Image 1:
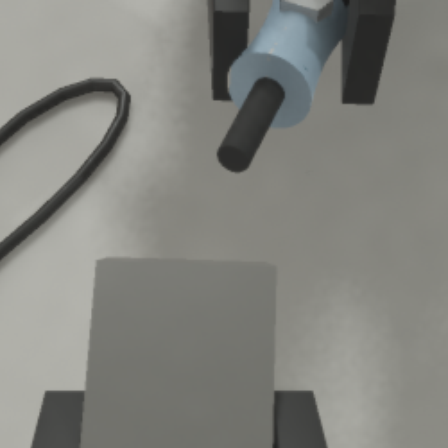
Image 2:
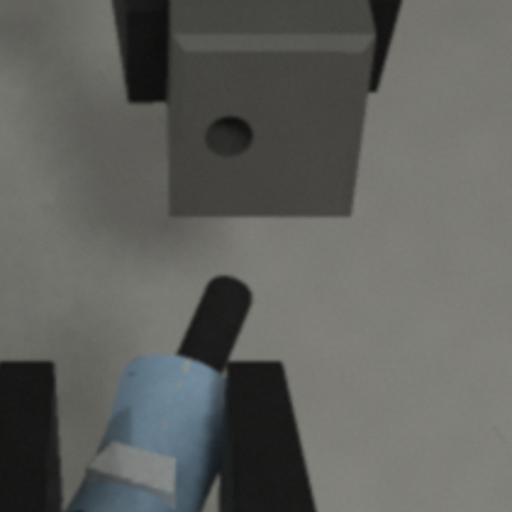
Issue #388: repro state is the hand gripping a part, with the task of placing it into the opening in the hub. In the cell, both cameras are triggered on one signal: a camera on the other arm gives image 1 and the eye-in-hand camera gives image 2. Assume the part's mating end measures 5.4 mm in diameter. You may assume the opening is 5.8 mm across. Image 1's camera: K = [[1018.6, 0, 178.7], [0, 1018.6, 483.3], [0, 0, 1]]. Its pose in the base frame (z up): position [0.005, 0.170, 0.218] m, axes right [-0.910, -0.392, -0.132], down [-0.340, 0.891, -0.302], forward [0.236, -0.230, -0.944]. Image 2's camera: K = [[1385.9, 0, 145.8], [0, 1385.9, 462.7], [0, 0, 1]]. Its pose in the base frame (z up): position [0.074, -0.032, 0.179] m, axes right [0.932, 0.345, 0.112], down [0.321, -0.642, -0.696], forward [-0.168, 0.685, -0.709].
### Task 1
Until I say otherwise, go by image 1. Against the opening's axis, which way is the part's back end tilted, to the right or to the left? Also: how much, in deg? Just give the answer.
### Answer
right, 19.8°
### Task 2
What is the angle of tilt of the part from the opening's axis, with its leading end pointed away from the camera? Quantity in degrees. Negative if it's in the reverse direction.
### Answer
-9.2
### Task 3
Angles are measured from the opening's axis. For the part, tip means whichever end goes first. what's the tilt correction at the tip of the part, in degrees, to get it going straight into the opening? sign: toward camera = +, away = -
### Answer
-9.2°
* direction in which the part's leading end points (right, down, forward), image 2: [0.34, -0.78, 0.53]
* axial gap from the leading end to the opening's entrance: 26.1 mm
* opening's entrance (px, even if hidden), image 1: (220, 303)
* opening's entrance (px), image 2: (229, 137)
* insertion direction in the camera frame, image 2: [0.00, -0.73, 0.69]
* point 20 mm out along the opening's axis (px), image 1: (225, 182)
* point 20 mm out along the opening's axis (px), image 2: (236, 238)
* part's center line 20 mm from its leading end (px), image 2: (170, 431)
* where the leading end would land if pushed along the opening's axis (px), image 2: (220, 155)
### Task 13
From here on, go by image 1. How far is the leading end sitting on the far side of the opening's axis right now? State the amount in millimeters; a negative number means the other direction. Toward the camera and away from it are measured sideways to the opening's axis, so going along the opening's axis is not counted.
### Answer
2.7
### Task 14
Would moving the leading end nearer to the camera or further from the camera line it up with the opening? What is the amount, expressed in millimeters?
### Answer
nearer, 2.7 mm
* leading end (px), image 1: (232, 159)
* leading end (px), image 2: (230, 292)
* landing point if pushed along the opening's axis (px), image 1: (226, 312)
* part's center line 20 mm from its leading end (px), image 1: (278, 74)
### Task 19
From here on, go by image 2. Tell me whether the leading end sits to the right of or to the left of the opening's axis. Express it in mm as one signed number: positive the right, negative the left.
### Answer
-1.2
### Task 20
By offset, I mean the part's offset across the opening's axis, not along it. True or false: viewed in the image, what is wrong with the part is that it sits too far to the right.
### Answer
False
